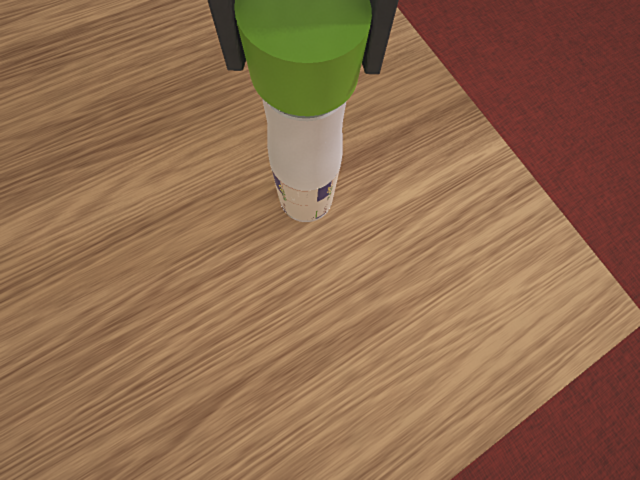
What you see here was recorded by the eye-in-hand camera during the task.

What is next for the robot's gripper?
It's lined up and straight, so guide it straight on.
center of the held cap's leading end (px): [304, 70]
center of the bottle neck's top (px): [304, 81]
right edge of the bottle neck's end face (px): [347, 82]
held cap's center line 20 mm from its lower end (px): [304, 13]
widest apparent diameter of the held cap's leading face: 108 px
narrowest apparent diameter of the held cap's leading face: 88 px
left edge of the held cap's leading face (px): [250, 68]
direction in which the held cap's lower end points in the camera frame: [-0.06, 0.25, 0.97]
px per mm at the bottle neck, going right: 2.6
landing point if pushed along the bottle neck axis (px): [305, 80]
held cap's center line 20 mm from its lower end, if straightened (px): [304, 14]
